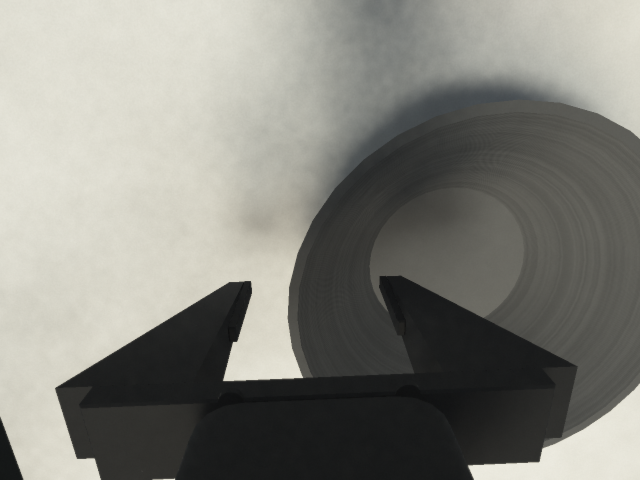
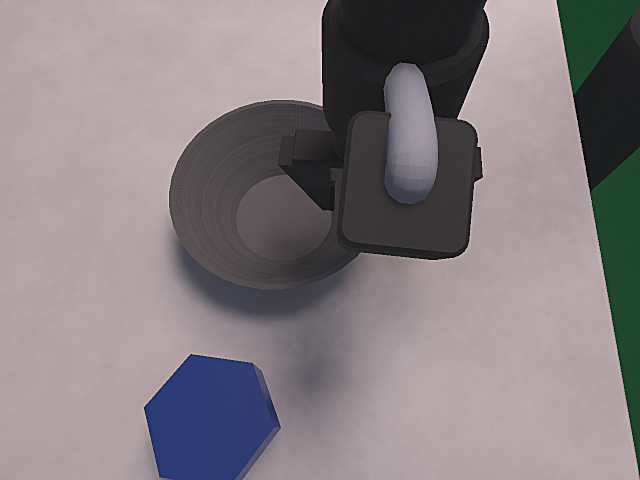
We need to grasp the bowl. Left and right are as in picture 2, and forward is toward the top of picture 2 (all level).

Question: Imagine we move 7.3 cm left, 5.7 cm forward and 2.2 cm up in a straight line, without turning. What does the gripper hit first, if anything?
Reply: The bowl
